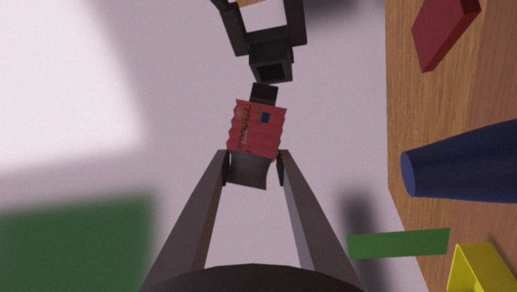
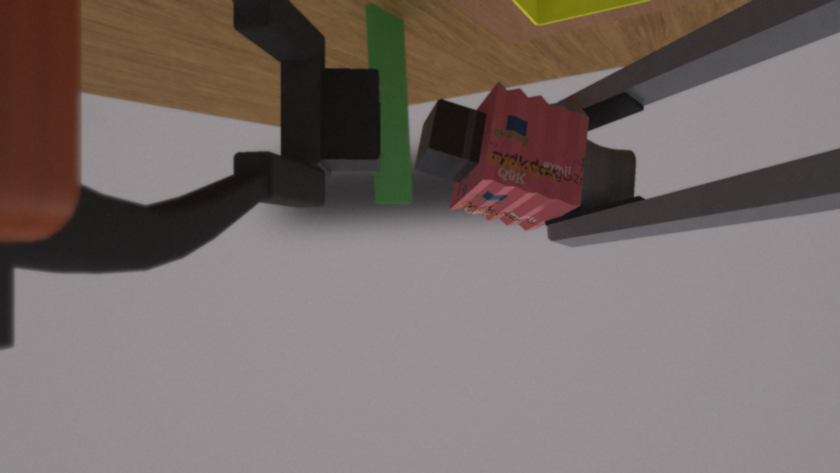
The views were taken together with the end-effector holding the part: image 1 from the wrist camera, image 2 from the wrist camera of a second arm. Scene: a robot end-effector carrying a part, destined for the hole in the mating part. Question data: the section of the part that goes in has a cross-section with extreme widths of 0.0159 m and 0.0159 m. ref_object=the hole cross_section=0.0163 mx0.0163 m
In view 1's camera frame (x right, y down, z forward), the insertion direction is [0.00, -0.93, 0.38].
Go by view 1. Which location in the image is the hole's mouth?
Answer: (271, 73)

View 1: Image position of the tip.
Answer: (265, 88)

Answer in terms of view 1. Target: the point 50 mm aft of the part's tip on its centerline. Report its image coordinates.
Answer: (249, 165)

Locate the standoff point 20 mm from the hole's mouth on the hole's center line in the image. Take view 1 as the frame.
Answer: (272, 99)

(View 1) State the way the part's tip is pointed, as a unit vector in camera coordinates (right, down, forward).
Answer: [0.20, -0.97, 0.17]

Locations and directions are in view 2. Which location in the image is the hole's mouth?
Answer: (379, 124)

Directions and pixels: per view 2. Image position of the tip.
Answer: (425, 134)

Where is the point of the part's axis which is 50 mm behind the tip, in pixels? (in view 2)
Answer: (578, 181)

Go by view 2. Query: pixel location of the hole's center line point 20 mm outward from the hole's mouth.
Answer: (447, 125)

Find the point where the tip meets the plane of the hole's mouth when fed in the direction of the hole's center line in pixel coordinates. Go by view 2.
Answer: (379, 134)

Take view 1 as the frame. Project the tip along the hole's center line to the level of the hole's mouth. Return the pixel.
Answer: (265, 71)

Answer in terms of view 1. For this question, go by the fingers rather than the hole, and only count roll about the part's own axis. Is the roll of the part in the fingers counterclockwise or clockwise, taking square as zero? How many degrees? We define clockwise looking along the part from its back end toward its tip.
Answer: counterclockwise, 1.3 deg

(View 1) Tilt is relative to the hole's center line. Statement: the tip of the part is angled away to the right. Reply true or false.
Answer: true

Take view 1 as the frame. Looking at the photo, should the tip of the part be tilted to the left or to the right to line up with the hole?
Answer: To the left.

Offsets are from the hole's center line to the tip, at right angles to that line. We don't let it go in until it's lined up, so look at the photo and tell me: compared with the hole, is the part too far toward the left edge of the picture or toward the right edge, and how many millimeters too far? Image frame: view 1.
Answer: Toward the left edge, 4.1 mm

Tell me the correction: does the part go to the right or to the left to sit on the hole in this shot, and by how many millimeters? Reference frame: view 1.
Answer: To the right, 4.1 millimeters

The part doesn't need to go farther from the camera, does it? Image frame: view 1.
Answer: Yes, it does.

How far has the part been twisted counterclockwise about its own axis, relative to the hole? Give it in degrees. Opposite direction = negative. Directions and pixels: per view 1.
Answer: -15.3

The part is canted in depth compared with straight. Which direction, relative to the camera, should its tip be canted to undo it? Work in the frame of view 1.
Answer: Away from the camera

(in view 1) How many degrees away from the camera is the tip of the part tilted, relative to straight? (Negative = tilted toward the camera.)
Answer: -11.8°

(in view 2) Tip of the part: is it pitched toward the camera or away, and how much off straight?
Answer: Toward, 6.1°

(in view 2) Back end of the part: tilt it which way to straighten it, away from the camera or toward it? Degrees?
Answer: Toward the camera, 6.1°

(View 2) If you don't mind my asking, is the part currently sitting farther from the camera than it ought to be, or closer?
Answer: closer

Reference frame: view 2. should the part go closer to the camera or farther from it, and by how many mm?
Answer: farther from the camera, 3.7 mm
